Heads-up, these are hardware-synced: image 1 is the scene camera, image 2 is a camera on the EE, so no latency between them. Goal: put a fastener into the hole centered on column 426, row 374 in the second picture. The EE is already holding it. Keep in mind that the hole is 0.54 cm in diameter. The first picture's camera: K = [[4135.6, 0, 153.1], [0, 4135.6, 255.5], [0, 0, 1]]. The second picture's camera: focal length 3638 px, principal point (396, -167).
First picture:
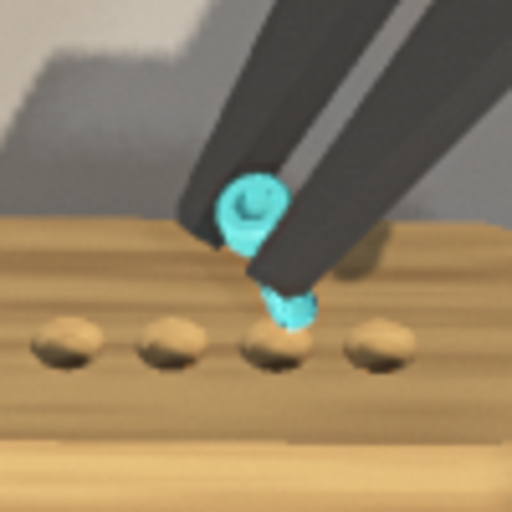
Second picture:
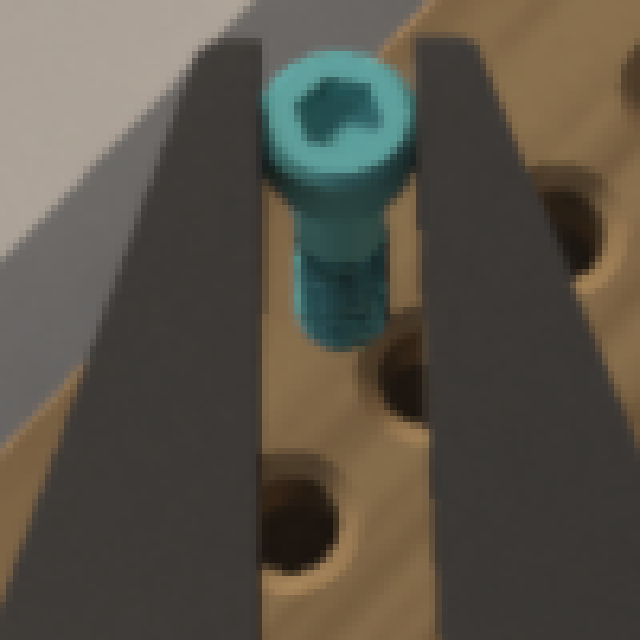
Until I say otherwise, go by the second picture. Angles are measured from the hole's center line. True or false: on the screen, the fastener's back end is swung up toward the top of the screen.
True

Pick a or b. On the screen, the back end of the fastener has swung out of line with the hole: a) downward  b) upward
b

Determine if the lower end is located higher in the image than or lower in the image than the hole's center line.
Higher

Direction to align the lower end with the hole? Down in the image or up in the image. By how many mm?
Down, 1.6 mm
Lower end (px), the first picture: (295, 310)
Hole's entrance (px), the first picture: (275, 345)
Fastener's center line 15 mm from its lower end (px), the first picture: (264, 230)
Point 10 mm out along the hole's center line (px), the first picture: (277, 278)
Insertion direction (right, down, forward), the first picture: [0.01, 0.71, 0.70]
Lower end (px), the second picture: (342, 312)
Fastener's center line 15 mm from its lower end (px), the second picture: (339, 165)
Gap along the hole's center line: 9.6 mm
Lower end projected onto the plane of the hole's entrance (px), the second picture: (345, 346)
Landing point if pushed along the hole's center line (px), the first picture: (293, 375)

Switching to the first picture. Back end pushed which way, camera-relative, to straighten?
Away from the camera.

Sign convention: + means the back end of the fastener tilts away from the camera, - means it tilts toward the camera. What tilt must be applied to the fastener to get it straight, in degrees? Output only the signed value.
+12
